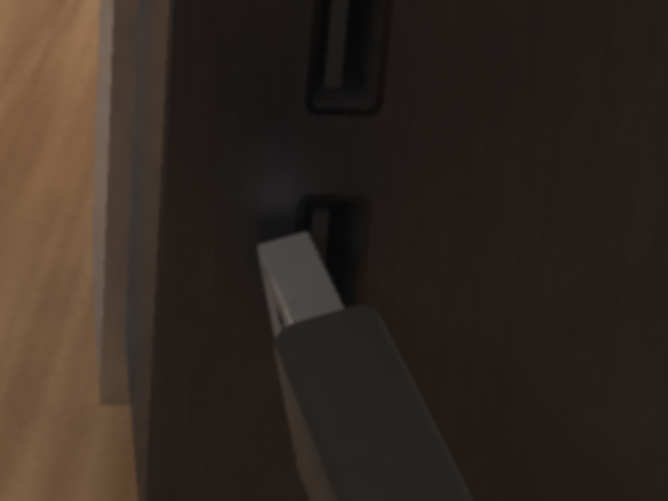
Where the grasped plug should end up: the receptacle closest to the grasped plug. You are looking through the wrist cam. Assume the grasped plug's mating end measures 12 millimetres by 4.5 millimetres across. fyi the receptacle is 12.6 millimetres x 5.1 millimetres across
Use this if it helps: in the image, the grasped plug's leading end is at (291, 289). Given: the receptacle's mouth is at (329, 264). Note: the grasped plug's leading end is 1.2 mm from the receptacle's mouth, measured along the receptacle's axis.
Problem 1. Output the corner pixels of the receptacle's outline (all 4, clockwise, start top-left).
(304, 200), (365, 201), (352, 327), (294, 326)
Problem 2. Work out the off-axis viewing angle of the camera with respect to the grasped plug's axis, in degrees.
44°
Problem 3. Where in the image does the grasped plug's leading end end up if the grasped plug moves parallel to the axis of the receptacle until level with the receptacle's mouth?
(289, 281)
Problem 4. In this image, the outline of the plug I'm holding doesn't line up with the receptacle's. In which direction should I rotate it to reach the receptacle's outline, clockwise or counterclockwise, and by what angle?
Clockwise, 14°.
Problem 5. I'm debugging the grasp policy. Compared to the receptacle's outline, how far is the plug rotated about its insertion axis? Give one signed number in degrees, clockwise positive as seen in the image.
-14°
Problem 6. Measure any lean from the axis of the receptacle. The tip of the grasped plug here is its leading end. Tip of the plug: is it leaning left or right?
Left.
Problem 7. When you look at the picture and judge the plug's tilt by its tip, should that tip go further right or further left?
The tip should go further right.
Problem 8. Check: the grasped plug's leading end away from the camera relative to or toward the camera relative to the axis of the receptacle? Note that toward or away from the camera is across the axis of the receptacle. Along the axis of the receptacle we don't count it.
away
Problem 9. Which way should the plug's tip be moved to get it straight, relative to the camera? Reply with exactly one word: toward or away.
away
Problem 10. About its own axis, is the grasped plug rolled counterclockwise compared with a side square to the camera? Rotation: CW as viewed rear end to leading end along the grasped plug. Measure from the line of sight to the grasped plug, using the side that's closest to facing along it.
no
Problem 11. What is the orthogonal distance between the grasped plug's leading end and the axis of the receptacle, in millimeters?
3.7 mm
